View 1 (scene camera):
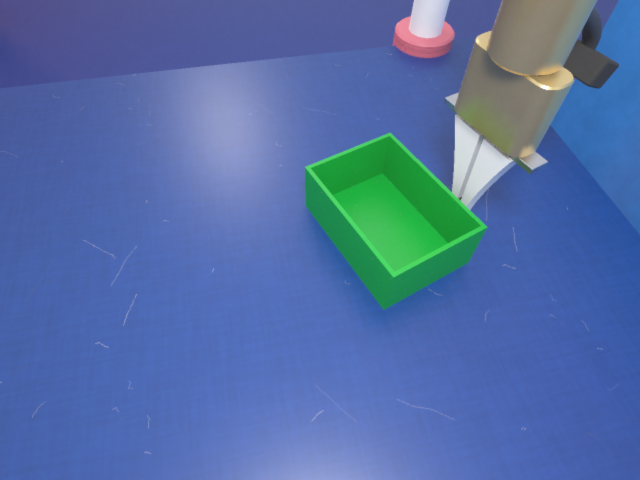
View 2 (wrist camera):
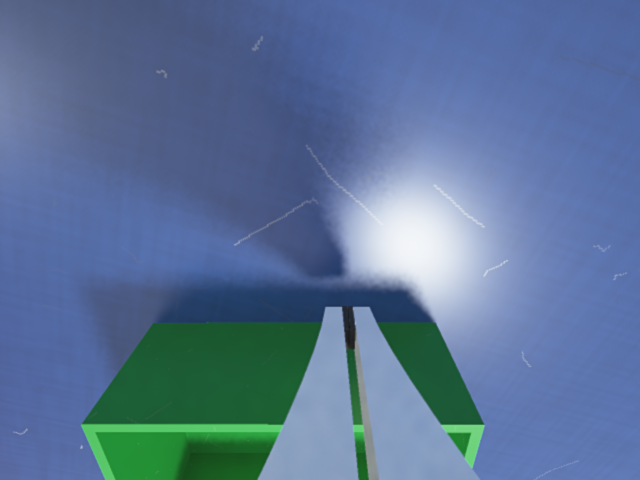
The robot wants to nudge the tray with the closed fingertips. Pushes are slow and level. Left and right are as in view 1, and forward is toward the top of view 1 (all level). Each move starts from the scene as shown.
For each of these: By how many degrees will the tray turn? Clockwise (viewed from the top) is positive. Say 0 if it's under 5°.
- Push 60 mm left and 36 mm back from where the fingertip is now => 13
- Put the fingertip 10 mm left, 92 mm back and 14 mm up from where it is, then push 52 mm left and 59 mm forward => 0
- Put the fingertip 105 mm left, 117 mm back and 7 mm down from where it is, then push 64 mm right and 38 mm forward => -29
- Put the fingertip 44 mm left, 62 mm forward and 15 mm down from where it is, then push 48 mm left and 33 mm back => -21
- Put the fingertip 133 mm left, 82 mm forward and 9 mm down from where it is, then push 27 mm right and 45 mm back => 0
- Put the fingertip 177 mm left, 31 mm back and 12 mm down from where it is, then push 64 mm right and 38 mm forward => 15
